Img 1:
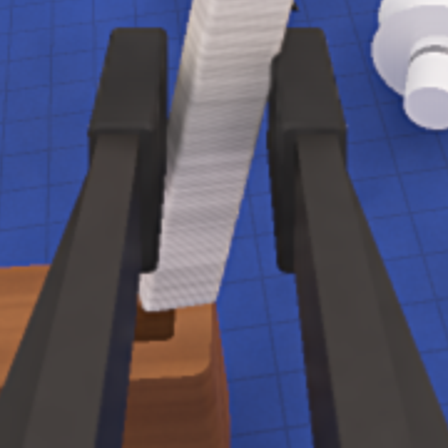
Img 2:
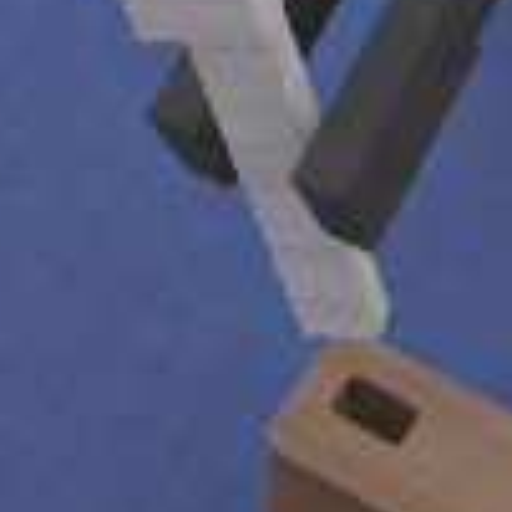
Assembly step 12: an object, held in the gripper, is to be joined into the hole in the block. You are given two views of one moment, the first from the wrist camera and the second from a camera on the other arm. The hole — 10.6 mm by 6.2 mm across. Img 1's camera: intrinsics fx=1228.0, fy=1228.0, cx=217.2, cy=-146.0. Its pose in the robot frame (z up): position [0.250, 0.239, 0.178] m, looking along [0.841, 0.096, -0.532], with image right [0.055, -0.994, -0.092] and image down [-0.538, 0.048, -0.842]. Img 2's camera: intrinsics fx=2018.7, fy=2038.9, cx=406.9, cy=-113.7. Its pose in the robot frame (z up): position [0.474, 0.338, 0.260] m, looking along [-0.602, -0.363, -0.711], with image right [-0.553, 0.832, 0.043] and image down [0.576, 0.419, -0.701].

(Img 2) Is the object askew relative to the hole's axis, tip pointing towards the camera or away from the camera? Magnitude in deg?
Towards, 5°
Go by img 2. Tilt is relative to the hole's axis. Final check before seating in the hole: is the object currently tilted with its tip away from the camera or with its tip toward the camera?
It is tilted with its tip 5° toward the camera.
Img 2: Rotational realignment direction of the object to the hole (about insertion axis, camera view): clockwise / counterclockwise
clockwise
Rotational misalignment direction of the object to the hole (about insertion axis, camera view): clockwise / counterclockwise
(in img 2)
counterclockwise
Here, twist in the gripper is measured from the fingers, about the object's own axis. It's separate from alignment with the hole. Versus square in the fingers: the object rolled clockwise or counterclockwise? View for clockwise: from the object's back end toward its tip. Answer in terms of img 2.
Counterclockwise
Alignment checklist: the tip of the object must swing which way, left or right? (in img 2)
left
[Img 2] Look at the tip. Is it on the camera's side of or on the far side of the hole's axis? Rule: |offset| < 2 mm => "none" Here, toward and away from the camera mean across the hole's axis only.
Far side
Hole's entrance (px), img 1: (137, 323)
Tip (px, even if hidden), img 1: (174, 292)
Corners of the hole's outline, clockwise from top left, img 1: (102, 306), (175, 302), (174, 340), (99, 344)
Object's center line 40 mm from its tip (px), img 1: (228, 60)
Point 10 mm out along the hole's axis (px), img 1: (128, 276)
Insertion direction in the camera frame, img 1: [0.09, 0.84, 0.53]
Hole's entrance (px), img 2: (375, 409)
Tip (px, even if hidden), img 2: (347, 320)
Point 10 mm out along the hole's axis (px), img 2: (377, 367)
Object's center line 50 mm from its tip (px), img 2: (240, 41)
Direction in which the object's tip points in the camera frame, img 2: [0.22, 0.74, 0.63]
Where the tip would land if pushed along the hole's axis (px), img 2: (345, 365)
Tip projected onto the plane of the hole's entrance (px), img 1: (183, 341)
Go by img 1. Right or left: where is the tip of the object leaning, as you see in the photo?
left
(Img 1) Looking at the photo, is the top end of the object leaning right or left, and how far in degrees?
Right, 16°
